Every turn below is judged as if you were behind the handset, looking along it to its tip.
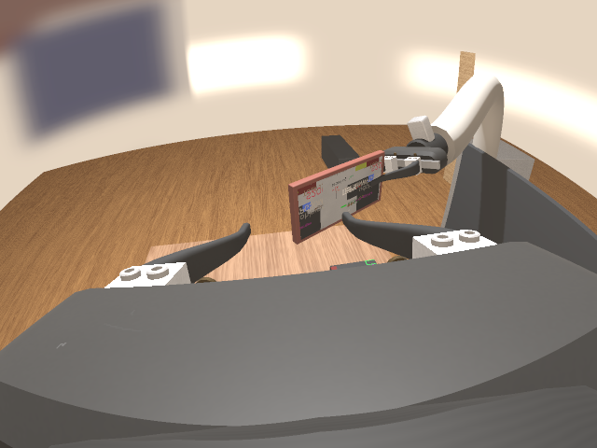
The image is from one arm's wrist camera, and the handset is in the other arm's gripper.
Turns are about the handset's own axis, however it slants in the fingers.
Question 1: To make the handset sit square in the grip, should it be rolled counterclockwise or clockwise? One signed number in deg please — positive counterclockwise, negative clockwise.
-16
